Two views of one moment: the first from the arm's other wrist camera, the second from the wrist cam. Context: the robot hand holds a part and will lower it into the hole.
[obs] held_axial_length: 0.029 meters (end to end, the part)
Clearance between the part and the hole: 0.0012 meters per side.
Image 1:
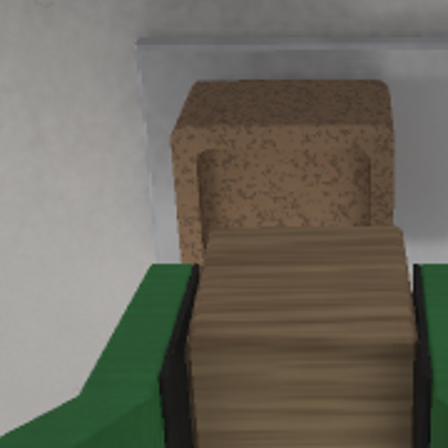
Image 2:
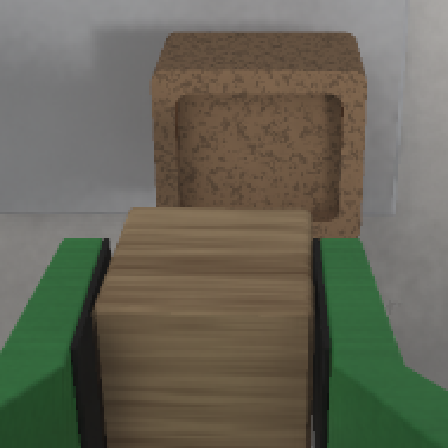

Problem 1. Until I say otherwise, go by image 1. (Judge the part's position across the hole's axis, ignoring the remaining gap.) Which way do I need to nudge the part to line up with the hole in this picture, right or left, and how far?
Left, 4.1 mm
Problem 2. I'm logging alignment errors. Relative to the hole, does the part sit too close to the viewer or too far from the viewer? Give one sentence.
It sits too close to the viewer.
